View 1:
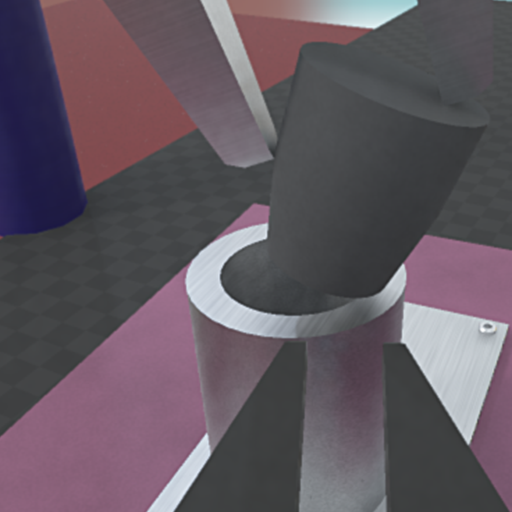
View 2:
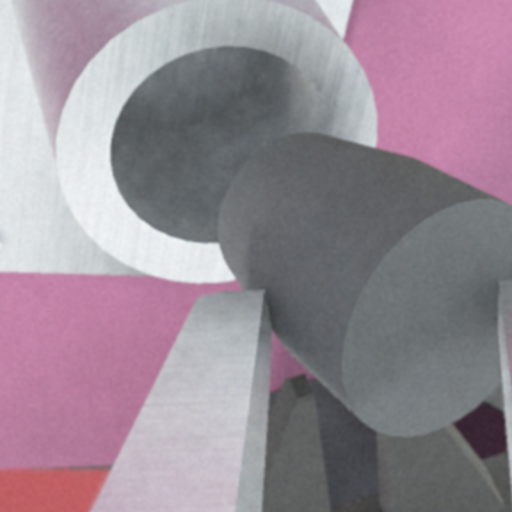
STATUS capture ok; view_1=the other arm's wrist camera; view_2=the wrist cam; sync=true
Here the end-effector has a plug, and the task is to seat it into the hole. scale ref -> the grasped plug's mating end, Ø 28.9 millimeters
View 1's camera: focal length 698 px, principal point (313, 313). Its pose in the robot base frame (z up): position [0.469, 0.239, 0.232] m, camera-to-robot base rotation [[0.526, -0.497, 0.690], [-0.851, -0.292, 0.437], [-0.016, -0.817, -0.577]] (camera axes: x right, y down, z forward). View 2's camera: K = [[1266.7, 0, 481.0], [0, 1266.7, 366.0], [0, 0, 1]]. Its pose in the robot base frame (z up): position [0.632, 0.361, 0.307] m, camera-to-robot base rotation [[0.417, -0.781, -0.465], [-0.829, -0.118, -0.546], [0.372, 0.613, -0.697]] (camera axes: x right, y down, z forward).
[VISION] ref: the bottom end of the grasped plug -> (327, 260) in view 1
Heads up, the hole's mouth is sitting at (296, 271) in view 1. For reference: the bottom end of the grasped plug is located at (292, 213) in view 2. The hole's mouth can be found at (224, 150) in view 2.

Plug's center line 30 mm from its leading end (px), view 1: (389, 98)
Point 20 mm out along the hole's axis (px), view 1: (292, 174)
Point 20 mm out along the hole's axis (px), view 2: (262, 232)
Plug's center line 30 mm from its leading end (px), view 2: (435, 312)
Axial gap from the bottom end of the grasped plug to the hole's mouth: 7.0 mm
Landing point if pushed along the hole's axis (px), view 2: (278, 185)
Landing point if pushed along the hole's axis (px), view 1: (327, 293)
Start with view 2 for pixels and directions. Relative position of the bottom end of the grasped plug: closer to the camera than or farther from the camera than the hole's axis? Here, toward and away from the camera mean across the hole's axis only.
Farther
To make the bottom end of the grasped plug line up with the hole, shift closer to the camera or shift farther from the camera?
Closer
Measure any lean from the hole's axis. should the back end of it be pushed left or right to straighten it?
left
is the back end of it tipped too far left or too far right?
right
